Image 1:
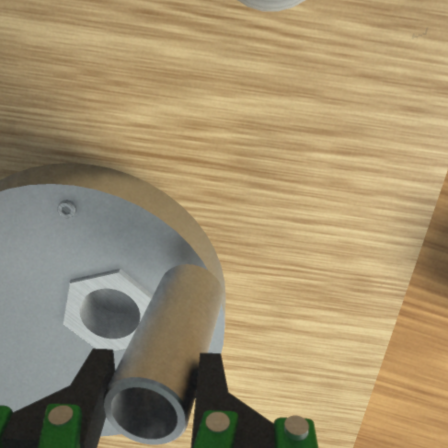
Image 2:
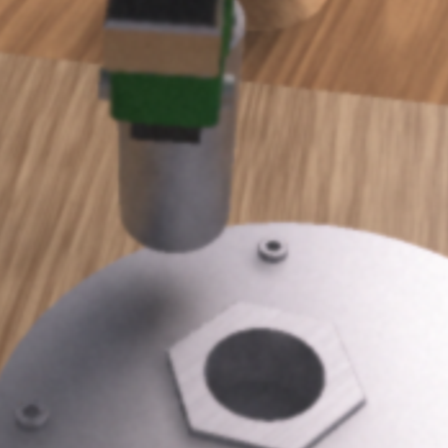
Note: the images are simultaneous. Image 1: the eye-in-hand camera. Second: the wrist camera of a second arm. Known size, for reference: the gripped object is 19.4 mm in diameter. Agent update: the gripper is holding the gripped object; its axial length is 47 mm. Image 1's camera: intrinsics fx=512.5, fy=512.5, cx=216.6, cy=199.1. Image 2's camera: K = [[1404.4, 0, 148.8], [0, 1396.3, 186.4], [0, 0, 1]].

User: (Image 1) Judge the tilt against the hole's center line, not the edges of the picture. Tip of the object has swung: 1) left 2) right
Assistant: 2

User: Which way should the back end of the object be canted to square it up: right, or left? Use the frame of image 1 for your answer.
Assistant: It should be canted right.

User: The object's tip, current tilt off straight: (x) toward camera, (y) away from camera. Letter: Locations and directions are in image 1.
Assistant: x

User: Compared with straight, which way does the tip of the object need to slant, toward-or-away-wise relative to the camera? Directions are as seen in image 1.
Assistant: Away from the camera

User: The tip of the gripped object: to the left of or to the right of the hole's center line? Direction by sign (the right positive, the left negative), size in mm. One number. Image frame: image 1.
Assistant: 22.7

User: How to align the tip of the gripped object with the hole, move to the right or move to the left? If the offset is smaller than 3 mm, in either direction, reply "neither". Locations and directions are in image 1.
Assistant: left

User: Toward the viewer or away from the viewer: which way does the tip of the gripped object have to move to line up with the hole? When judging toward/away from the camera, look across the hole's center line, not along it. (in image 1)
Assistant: away

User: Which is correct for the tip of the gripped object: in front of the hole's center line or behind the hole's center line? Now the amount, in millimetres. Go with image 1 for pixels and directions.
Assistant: in front, 23.1 mm
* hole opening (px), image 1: x=109, y=314
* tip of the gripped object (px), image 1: x=191, y=292
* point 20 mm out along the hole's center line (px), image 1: x=94, y=355
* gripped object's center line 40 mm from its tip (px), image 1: x=152, y=391
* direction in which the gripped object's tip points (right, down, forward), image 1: [0.17, -0.40, 0.90]
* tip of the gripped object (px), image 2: x=174, y=209
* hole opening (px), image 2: x=264, y=373
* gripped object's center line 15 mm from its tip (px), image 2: x=176, y=154
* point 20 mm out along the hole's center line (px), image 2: x=272, y=291
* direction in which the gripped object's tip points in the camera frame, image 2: [-0.01, 0.64, 0.77]
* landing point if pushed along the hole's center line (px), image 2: x=173, y=249
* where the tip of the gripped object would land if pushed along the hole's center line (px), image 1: x=193, y=274
